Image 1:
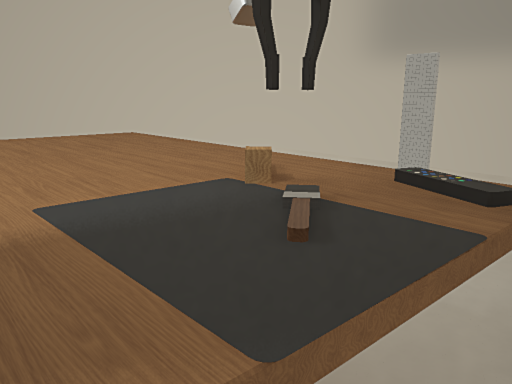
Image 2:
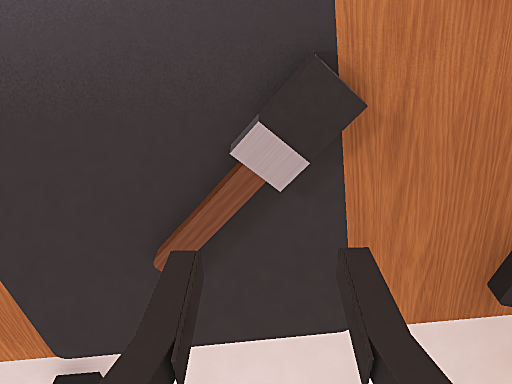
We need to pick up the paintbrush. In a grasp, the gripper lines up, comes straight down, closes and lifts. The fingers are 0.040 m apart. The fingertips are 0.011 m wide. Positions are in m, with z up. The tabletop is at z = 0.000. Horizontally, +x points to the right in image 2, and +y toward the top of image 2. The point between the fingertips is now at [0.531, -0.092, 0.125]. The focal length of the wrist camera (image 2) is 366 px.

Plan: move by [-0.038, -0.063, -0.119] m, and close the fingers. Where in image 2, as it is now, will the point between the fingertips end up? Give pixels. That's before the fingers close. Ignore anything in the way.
[207, 211]

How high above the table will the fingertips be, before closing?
0.006 m

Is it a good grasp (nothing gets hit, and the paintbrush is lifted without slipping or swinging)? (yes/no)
no

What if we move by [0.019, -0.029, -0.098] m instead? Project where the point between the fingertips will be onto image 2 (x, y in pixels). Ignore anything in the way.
[299, 183]

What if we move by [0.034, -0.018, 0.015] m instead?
[387, 345]

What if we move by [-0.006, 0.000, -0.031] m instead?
[251, 204]

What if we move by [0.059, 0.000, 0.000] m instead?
[467, 264]

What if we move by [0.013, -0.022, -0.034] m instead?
[297, 247]

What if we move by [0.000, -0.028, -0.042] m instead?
[266, 245]

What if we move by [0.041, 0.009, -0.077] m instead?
[356, 135]
